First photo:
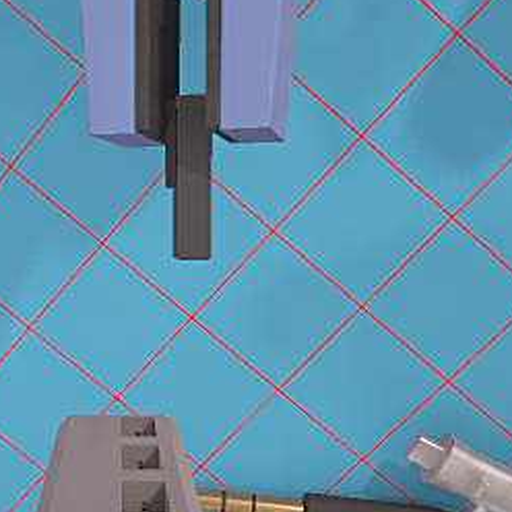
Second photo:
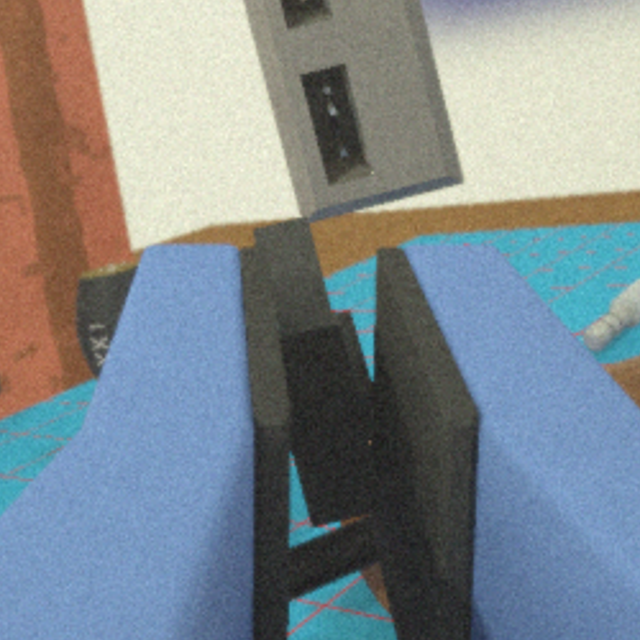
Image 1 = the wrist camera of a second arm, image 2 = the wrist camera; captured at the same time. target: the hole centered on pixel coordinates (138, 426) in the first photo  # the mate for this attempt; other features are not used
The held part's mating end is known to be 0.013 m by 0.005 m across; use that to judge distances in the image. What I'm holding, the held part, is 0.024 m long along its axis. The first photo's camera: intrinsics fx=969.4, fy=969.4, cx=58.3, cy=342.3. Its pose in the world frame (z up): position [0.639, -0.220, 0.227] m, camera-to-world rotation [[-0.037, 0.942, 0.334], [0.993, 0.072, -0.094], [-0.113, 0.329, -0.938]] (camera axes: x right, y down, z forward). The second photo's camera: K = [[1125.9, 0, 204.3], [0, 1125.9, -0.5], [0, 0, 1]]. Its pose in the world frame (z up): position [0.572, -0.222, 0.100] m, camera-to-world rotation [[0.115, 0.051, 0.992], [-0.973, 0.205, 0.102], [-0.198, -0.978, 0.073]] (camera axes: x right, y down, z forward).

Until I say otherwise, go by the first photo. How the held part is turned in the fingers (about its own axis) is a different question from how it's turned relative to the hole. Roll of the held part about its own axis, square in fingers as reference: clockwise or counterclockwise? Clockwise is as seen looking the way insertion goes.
Counterclockwise

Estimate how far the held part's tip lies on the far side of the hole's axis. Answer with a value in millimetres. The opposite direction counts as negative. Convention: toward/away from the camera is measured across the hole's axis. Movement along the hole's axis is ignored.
7

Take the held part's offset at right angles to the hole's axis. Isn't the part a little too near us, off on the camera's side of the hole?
No

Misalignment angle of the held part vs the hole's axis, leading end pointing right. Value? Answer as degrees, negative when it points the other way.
0

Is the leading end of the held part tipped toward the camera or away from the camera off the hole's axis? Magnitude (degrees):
2 degrees toward

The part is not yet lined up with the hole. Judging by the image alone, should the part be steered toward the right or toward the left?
Toward the left

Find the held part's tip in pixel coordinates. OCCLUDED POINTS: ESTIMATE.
(191, 258)

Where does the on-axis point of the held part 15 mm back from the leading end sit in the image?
(191, 160)

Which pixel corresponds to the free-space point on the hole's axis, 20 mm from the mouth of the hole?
(137, 294)

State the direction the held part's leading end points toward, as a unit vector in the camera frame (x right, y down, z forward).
[0.01, 0.99, 0.11]

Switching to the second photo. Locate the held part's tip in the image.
(297, 287)

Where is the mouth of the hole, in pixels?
(337, 125)

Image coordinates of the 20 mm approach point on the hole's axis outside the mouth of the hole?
(361, 176)

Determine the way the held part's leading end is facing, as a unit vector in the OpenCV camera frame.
[0.00, -0.16, 0.99]

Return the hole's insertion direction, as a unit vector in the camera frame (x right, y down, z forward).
[0.00, -0.13, 0.99]

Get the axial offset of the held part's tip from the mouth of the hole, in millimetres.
25

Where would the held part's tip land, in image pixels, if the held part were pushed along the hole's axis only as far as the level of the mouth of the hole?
(280, 202)

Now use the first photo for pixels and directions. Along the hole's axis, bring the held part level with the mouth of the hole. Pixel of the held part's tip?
(190, 416)
